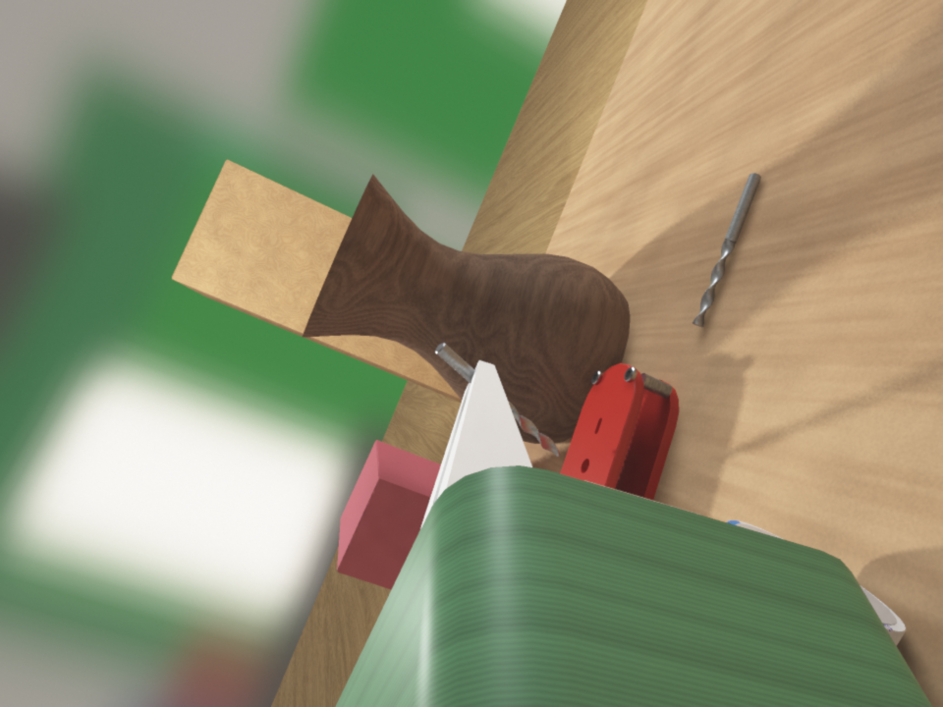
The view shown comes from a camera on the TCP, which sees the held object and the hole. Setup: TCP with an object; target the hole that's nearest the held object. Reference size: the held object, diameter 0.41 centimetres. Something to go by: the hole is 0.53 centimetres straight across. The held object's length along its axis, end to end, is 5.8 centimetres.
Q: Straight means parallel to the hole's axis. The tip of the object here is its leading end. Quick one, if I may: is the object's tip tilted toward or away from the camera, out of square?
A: Away
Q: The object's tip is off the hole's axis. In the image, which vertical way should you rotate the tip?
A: Up
